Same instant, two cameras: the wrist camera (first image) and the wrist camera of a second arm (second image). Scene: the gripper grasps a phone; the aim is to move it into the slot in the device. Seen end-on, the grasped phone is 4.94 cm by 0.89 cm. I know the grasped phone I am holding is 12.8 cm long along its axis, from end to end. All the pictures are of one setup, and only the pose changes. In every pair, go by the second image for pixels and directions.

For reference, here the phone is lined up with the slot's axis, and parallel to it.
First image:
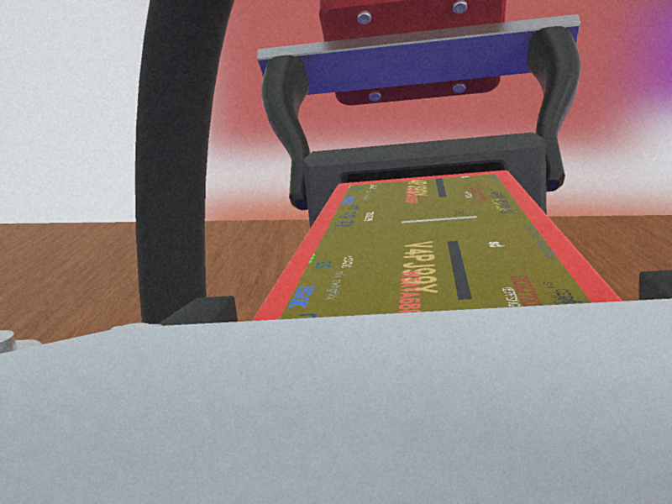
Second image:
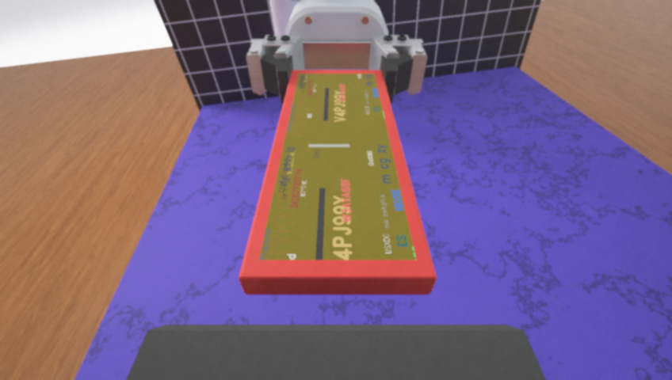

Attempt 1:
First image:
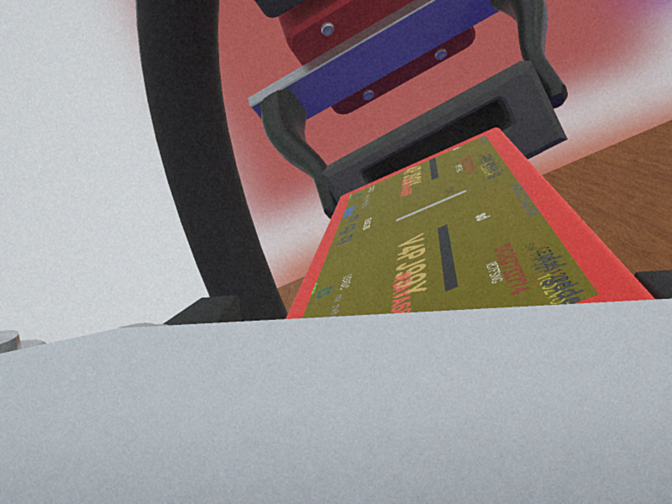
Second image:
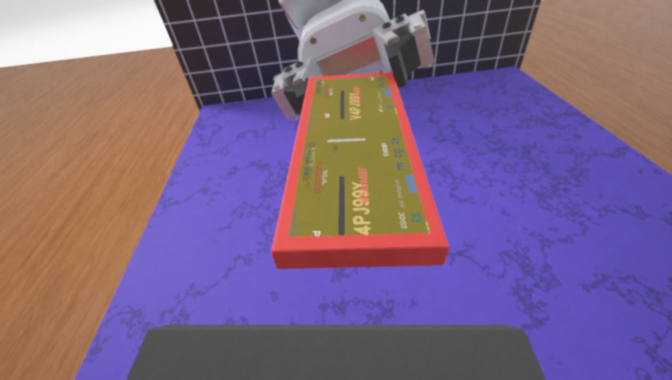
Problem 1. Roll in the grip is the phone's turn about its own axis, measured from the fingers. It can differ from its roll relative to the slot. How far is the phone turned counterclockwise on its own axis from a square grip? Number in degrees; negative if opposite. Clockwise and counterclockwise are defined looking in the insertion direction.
19.7
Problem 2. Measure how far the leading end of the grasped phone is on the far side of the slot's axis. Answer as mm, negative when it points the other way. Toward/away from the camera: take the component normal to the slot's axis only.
2.5
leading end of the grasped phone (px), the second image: (359, 258)
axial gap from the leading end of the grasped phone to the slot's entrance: 23.3 mm

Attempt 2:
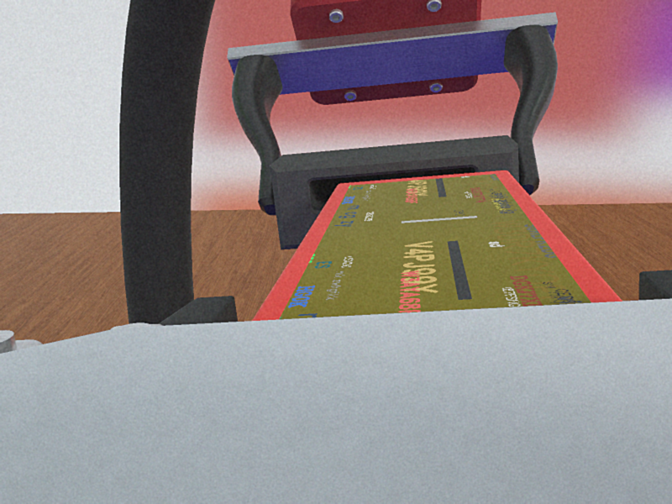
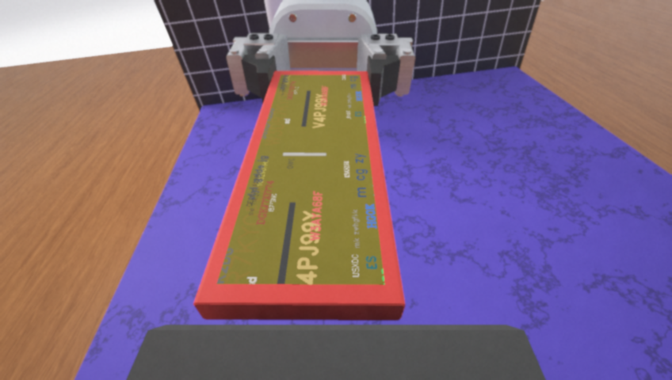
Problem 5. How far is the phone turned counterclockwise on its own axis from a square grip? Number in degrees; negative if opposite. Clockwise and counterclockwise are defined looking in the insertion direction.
0.0
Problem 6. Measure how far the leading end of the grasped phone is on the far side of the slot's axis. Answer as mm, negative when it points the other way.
0.5
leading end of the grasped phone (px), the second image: (300, 312)
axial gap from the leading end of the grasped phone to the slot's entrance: 6.4 mm
